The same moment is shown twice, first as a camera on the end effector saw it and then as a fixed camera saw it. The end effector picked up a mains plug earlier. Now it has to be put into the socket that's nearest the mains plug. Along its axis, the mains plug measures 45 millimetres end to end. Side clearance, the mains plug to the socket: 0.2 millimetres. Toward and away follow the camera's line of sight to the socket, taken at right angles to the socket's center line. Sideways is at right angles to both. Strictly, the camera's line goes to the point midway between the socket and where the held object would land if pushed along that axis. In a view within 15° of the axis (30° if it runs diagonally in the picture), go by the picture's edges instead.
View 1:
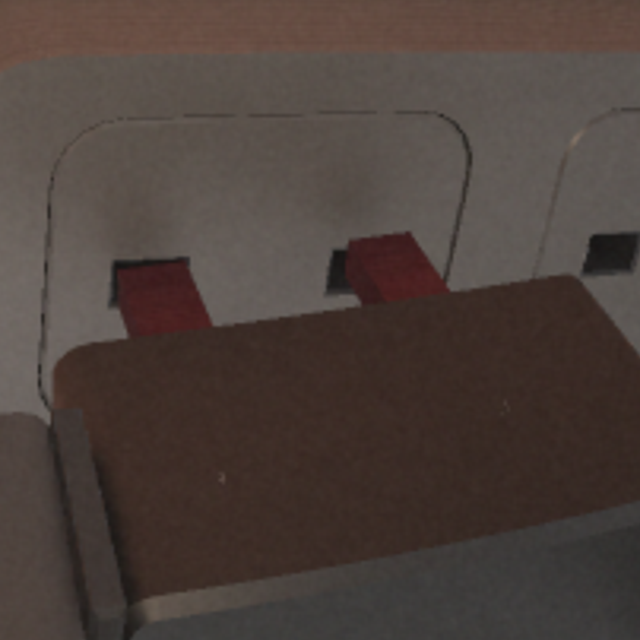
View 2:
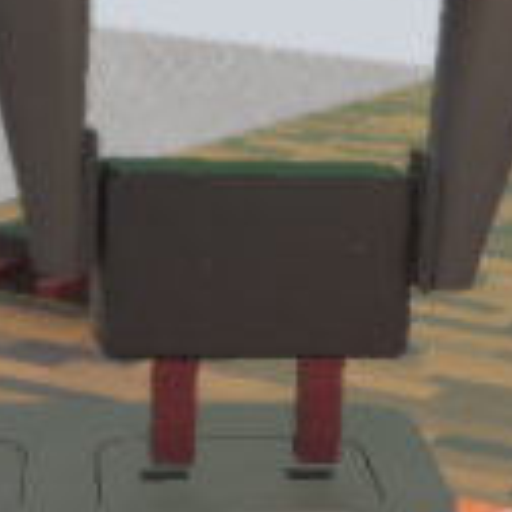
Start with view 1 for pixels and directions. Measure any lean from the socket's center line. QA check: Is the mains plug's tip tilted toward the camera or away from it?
The tip is tilted 2° toward the camera.

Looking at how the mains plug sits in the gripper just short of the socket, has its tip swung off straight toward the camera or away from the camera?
Its tip has swung 2° toward the camera.

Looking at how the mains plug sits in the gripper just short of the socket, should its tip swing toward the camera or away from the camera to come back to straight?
Its tip should swing 2° away from the camera.

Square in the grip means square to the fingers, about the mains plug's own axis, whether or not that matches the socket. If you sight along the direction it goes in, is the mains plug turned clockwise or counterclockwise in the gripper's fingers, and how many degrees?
Counterclockwise, 6 degrees

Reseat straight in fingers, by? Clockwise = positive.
+6°

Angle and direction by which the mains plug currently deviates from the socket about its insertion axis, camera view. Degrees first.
6° counterclockwise

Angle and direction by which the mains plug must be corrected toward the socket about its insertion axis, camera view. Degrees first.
6° clockwise

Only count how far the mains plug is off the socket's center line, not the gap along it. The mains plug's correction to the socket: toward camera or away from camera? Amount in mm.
Away from camera, 3 mm.

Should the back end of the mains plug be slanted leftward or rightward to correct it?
It should be slanted rightward.
